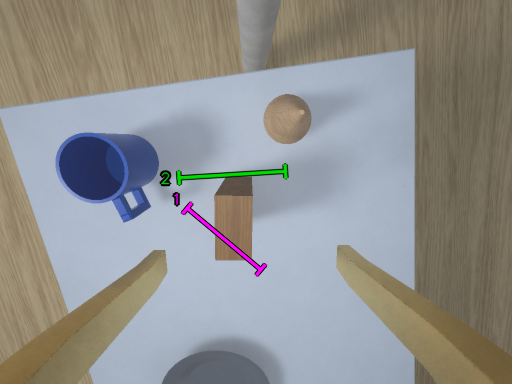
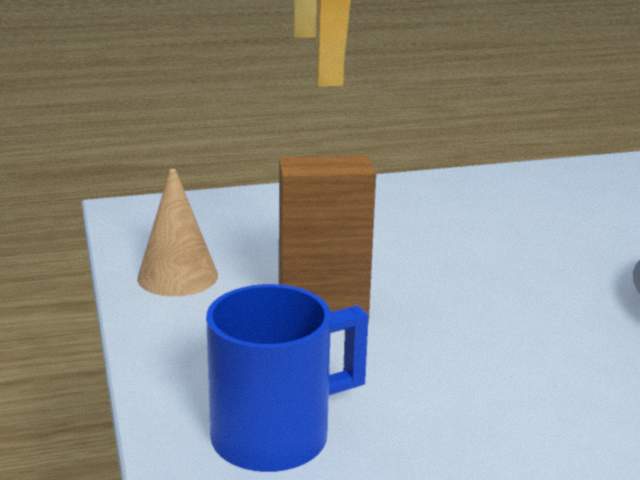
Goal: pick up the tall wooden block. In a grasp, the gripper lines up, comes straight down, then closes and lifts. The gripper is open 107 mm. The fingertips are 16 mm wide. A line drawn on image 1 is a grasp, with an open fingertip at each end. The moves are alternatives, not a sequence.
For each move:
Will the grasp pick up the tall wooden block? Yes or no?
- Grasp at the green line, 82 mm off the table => No
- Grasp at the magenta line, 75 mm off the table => No
